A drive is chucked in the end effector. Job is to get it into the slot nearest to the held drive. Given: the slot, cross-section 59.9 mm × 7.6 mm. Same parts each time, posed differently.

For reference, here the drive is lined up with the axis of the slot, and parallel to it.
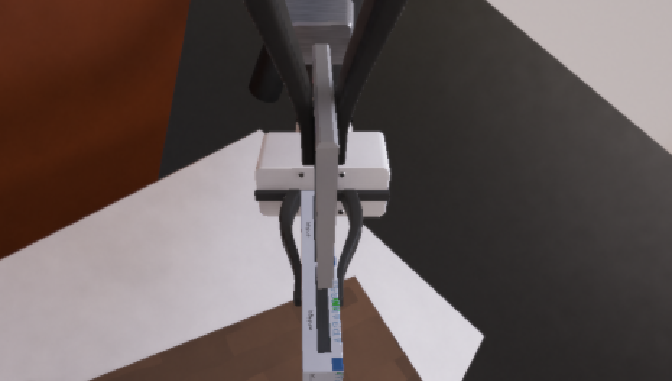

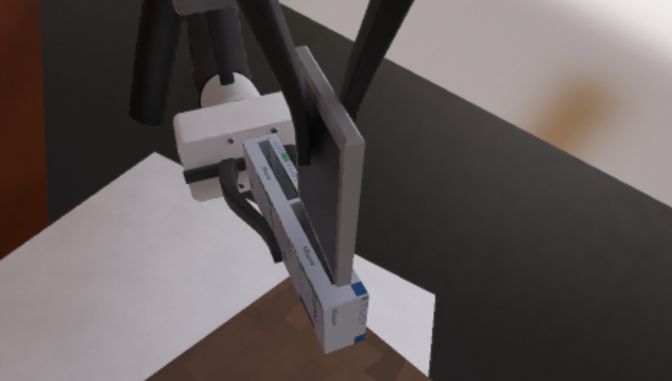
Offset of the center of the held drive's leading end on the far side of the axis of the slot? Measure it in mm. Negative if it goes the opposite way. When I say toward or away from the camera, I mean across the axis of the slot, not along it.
-7.3

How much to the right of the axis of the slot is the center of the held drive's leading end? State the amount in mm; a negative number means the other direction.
3.2

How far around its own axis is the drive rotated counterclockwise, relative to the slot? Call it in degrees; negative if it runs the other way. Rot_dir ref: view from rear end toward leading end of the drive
-3

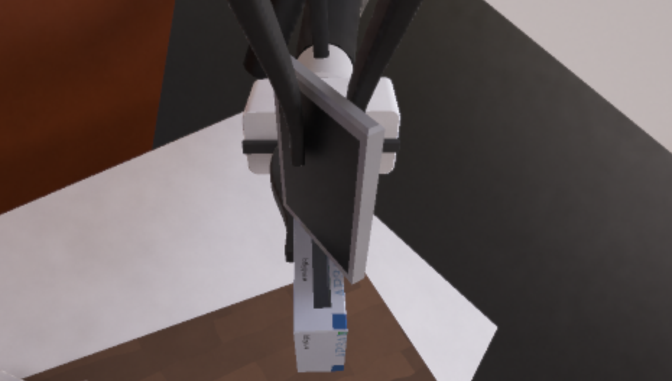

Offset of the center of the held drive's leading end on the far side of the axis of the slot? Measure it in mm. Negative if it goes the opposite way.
7.0

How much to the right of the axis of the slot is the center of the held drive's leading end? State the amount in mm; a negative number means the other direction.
0.4

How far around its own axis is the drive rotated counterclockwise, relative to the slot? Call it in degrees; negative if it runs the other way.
31

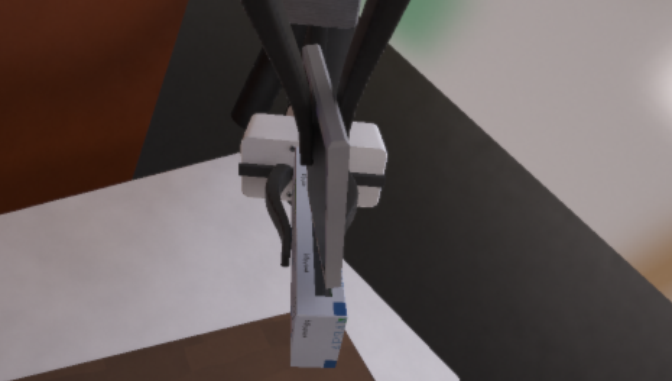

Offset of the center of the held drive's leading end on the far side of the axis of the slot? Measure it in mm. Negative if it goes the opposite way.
-0.4

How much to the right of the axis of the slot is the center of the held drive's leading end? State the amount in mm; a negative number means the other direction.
0.1

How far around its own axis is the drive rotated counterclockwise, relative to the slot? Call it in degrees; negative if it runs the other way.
7
